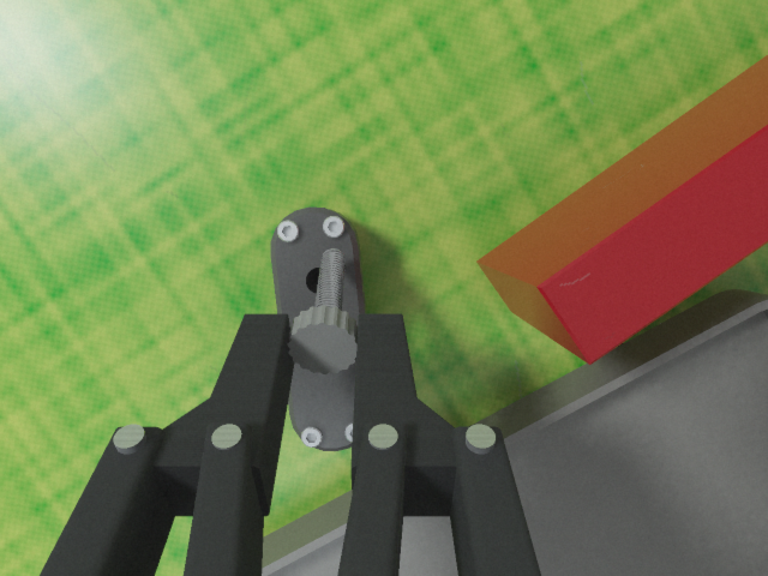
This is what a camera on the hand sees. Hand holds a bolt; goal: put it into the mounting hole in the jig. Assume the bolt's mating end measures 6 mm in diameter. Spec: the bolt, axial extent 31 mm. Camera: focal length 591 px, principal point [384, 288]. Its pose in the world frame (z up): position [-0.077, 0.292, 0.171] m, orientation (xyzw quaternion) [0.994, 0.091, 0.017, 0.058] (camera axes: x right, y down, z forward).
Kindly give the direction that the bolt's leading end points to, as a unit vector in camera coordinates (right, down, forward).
[0.00, -0.62, 0.78]
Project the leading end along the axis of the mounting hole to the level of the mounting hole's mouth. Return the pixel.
[335, 256]
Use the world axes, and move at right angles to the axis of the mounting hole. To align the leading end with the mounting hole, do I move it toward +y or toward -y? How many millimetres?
-y, 7 mm
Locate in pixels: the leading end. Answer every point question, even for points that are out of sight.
[333, 257]
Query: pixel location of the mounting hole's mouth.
[319, 280]
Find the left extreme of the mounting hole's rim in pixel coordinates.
[305, 280]
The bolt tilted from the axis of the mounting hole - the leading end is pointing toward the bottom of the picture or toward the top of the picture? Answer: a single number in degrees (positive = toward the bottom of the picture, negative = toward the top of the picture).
-32
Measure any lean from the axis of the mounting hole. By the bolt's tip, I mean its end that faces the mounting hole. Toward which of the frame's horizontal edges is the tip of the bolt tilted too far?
Toward the top edge
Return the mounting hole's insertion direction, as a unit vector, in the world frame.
[0.00, 0.00, -1.00]
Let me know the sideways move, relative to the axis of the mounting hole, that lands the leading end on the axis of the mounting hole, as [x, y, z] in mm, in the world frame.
[-3.0, -6.9, 0.0]
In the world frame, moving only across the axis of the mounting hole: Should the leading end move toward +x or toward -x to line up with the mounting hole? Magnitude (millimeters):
-x, 3 mm
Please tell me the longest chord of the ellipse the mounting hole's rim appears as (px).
27 px
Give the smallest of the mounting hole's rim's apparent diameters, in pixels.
26 px
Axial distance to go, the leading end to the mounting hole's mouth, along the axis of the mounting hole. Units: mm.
Unclear when looking along the axis: probably 3 to 19 mm. A side view would help.
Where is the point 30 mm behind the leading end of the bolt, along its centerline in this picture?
[323, 344]
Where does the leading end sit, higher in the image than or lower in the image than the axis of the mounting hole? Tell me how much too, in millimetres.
Higher, 6 mm
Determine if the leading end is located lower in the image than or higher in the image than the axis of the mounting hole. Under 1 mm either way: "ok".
Higher
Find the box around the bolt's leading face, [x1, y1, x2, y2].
[321, 248, 345, 267]
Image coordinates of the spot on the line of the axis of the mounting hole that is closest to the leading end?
[316, 283]
